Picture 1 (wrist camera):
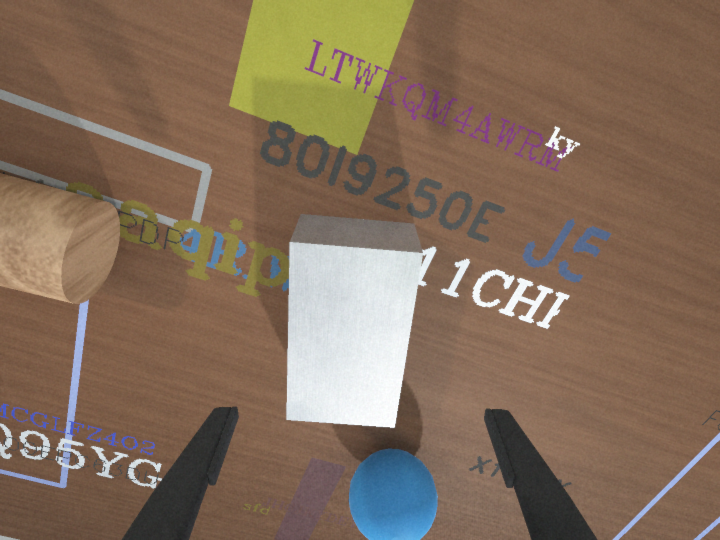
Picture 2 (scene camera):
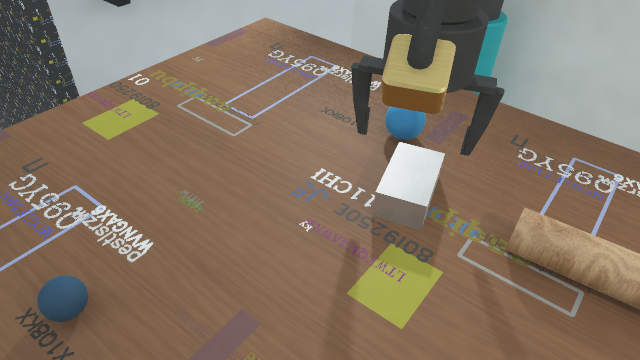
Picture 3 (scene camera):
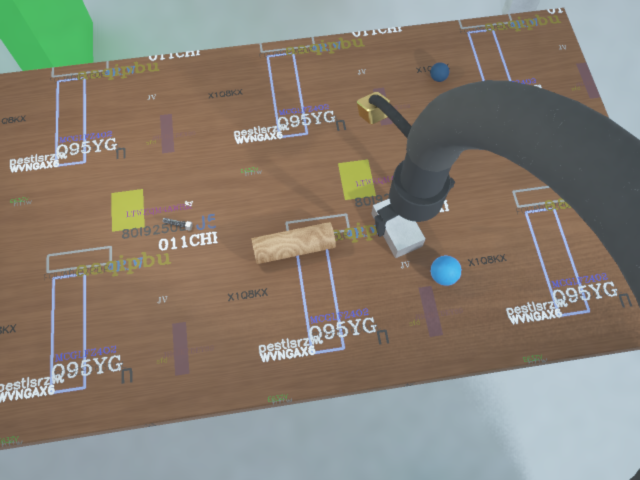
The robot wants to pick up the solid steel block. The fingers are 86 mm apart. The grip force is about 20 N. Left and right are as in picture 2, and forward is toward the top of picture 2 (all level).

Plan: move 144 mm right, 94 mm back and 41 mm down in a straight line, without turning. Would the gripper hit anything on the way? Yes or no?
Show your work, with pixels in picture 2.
Path of the gripper's tip: [412, 143] to [593, 256]
Height above the table: 52 mm to 11 mm
After 154 mm, a finger hits the wooden rod at [521, 215].
Answer: Yes
